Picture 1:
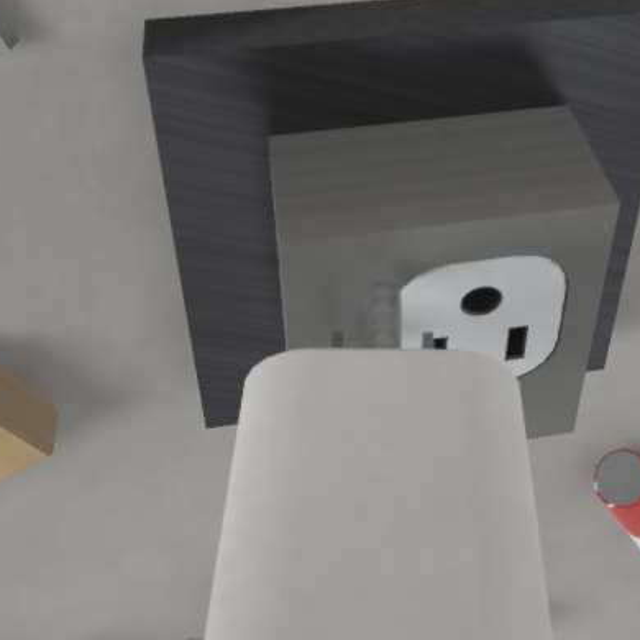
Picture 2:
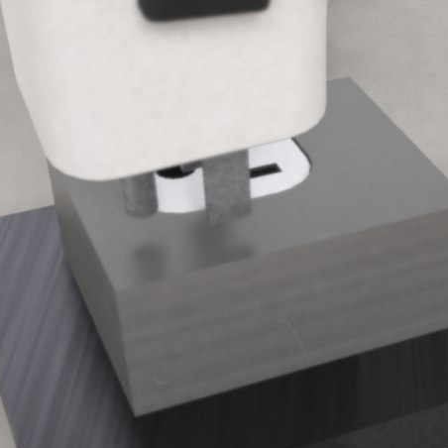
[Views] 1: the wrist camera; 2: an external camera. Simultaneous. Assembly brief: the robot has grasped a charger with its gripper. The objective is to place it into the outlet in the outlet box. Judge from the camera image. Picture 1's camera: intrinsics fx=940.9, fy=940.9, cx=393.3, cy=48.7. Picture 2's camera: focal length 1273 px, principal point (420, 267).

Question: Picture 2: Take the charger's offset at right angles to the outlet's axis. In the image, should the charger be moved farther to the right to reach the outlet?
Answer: Yes
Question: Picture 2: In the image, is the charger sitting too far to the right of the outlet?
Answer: No
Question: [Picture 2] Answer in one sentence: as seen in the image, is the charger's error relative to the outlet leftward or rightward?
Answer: Its error is leftward.
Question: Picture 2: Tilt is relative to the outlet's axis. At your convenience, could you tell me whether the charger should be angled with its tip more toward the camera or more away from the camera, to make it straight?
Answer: Toward
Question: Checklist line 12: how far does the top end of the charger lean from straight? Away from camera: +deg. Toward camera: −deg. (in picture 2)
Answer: -10°
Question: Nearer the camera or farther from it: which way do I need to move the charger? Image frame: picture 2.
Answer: Farther from it.
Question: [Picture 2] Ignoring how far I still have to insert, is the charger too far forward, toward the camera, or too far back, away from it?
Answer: It's too far forward.
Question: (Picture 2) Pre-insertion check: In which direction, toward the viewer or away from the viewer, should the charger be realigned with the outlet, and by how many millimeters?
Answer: Away from the viewer, 17.1 mm
